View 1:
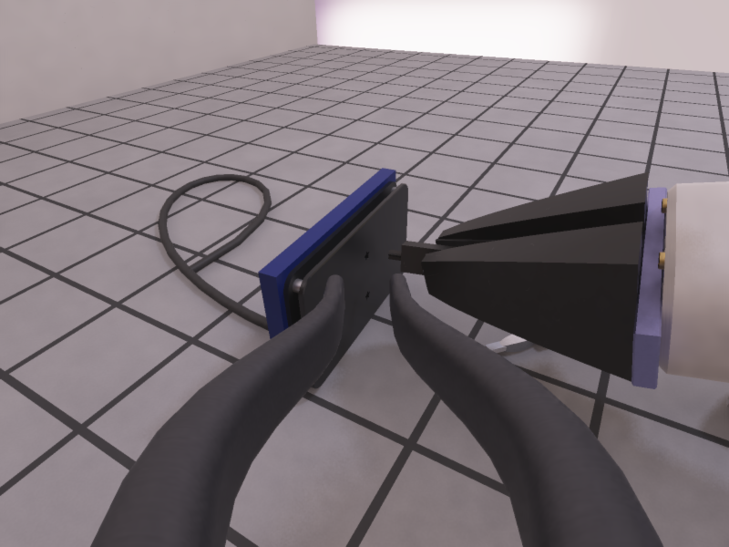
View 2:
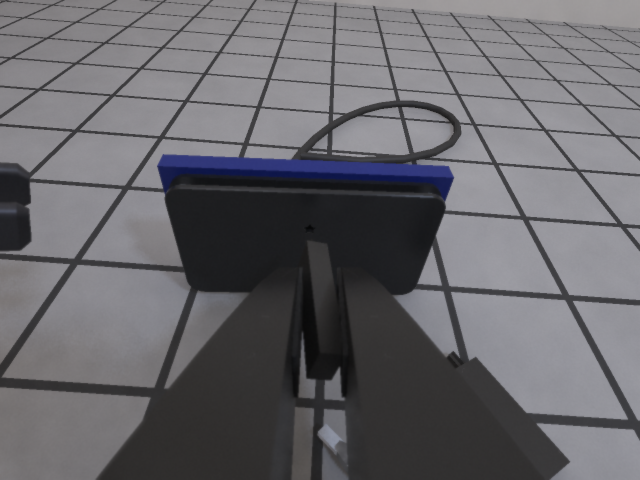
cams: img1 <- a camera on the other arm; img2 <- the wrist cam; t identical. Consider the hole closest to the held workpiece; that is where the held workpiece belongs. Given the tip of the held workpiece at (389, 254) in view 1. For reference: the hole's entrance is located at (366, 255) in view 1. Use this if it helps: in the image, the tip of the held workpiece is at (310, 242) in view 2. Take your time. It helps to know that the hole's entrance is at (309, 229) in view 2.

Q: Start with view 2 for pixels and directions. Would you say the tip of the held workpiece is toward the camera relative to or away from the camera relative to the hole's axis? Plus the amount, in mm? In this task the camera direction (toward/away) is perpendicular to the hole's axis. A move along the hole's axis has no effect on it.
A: toward, 3.7 mm
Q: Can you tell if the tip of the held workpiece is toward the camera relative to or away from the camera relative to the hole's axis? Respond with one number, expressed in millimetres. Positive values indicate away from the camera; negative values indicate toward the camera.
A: -3.7
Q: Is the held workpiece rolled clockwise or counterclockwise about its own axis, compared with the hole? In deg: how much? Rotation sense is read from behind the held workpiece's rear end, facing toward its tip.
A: Hard to tell from this view: probably between 33° clockwise and 4° clockwise. I'd look again from closer, or from another side.
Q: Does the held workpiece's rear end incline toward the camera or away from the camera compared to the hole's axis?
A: toward
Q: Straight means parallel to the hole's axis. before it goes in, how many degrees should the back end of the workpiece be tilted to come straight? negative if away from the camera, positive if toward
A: -4°
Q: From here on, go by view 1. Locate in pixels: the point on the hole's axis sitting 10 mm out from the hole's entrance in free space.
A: (387, 260)
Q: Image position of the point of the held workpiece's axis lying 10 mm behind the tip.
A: (411, 257)
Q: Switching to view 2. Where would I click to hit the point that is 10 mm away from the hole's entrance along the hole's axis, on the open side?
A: (309, 248)
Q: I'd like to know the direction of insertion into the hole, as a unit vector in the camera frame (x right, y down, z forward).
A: [-0.03, -0.70, 0.72]
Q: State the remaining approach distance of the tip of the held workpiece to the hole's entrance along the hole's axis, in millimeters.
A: 10.9 mm
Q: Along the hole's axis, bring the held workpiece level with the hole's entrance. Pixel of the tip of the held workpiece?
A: (310, 222)
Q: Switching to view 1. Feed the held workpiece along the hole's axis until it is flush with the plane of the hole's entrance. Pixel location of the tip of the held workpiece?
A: (366, 248)
